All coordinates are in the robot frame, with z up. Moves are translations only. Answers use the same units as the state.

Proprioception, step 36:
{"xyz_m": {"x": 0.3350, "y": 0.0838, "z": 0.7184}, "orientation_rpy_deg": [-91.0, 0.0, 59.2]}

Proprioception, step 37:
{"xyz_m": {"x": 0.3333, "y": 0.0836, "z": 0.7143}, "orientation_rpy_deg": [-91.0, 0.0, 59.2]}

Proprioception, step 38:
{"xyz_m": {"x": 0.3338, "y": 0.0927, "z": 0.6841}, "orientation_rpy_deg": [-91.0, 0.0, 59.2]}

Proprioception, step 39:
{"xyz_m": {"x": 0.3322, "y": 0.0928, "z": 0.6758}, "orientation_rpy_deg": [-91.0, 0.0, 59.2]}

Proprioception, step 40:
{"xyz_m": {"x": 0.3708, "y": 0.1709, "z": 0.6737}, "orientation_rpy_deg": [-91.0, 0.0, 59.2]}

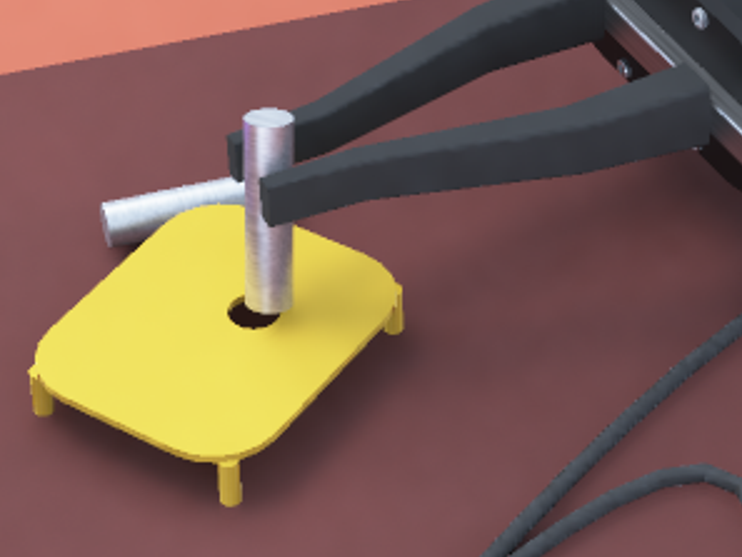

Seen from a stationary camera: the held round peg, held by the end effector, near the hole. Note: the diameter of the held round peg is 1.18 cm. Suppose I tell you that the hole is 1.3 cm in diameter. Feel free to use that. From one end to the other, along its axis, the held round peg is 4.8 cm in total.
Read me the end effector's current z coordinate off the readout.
0.6737 m

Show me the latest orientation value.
[-91.0, 0.0, 59.2]

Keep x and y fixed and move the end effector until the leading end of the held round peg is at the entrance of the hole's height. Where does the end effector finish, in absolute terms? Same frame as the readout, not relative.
{"x": 0.3708, "y": 0.1709, "z": 0.6701}

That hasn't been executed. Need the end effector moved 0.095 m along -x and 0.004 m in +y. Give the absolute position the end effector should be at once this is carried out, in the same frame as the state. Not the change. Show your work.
Now at {"x": 0.3708, "y": 0.1709, "z": 0.6737}
Move by {"x": -0.0950, "y": 0.0040, "z": 0.0000}
x: 0.3708 - 0.0950 = 0.2758
y: 0.1709 + 0.0040 = 0.1749
z: 0.6737 + 0.0000 = 0.6737
Answer: {"x": 0.2758, "y": 0.1749, "z": 0.6737}
